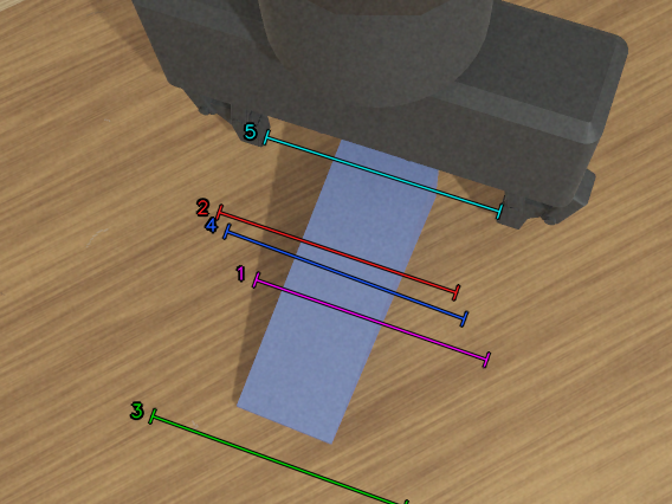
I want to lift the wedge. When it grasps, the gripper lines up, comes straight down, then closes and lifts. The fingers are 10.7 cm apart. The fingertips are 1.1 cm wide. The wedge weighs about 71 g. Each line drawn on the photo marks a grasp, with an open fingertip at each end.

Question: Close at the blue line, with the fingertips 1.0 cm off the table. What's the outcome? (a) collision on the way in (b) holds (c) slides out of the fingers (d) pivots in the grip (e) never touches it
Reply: b
